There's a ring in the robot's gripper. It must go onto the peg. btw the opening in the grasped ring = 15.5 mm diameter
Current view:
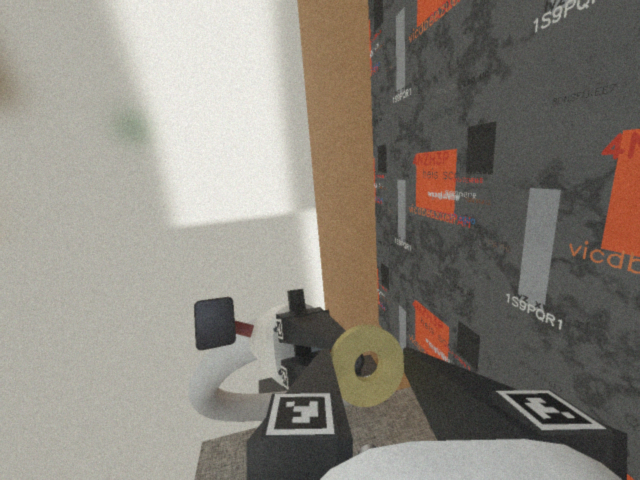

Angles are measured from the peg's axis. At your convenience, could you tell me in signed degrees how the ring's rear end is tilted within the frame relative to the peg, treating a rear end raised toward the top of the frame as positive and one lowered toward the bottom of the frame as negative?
-16.0°

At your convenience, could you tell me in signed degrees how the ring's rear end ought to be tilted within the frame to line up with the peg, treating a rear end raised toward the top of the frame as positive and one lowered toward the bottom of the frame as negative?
+16.0°

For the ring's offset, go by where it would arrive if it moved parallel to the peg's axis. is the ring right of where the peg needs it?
yes

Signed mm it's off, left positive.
-4 mm

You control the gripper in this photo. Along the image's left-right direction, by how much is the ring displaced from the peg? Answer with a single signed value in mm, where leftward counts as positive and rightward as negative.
-4 mm

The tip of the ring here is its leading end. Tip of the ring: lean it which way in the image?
Right

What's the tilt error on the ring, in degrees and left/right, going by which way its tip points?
10.4° left
